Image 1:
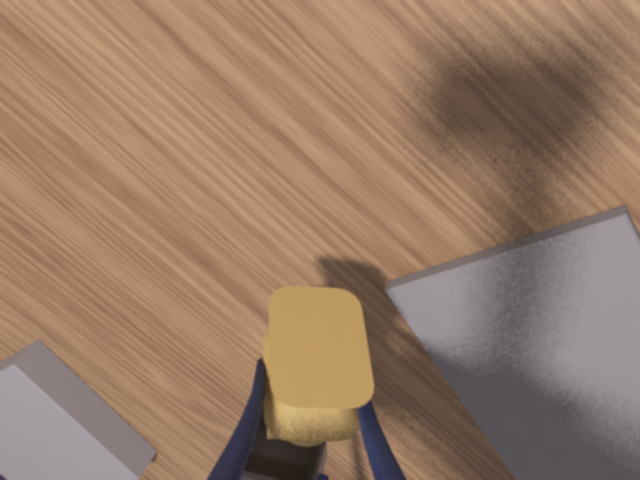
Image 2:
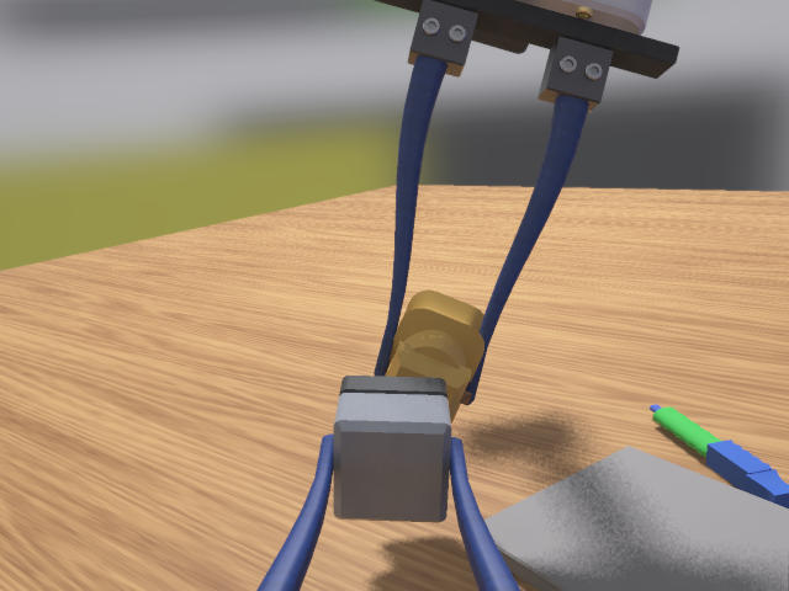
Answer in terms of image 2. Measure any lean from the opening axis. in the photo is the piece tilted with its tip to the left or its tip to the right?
left
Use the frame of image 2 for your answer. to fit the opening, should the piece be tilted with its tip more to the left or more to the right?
right
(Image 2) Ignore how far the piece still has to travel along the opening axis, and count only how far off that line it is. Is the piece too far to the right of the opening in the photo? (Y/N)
Y
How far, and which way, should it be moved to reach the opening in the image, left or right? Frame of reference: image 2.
7 mm left
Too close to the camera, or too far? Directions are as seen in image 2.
Too far.
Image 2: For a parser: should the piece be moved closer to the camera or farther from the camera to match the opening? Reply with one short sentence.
It should be moved closer to the camera.
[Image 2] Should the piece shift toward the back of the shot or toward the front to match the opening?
Toward the front
